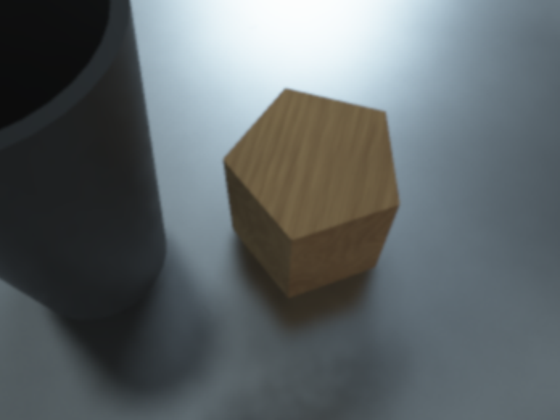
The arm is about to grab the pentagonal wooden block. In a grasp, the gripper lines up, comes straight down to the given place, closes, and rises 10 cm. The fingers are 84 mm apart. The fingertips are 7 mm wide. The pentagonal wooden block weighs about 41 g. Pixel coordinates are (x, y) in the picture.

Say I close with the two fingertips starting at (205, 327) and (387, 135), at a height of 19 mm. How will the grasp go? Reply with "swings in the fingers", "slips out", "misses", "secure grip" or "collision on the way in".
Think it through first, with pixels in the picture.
Way in: clear.
The fingers overlap it by 24 mm from their tips.
Width at the pads: 47 mm
Once gripped, the pads press on it about 5° from head-on.
Weight: about 41 g
Center of mass: (312, 195), 5 mm horizontally from the middle of where it's gripped
The pads can hold that.
Answer: secure grip
